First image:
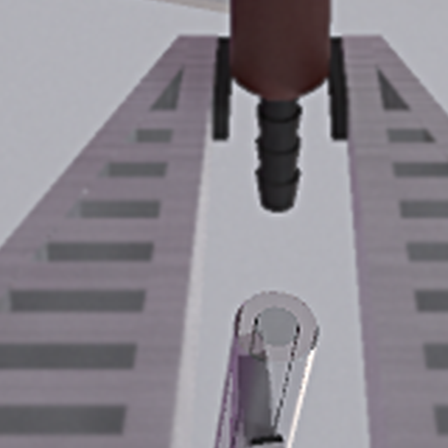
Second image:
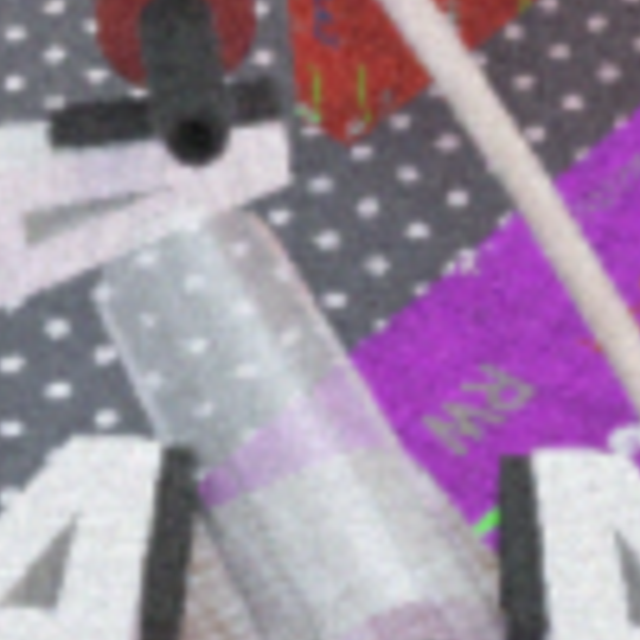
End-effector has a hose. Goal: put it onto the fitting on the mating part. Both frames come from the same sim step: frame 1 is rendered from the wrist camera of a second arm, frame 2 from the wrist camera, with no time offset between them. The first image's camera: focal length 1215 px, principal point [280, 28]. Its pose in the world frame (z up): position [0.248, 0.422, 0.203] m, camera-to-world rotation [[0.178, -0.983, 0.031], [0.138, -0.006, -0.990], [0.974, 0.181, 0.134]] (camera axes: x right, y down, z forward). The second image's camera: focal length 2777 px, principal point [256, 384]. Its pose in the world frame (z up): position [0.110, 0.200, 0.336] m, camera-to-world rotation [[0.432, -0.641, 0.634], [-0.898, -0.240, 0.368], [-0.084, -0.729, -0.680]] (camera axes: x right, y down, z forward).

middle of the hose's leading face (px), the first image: [276, 326]
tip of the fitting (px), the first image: [277, 201]
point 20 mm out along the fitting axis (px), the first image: [275, 319]
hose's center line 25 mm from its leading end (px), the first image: [256, 423]
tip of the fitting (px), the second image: [196, 138]
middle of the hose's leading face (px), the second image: [189, 281]
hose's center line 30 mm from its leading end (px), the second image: [359, 592]
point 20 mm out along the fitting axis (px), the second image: [222, 283]
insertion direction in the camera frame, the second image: [-0.09, -0.50, 0.86]
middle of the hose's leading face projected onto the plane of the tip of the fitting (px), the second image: [167, 140]
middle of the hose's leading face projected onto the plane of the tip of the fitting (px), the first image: [278, 211]
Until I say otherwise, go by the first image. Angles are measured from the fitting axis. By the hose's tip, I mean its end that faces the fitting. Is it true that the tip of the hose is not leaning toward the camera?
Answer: No
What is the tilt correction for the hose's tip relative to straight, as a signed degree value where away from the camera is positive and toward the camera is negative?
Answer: +11°
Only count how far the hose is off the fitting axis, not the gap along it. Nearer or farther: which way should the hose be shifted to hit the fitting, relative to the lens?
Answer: Farther
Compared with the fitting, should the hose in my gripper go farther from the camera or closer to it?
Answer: It should go farther from the camera.
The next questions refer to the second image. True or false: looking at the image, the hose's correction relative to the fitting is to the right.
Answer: True
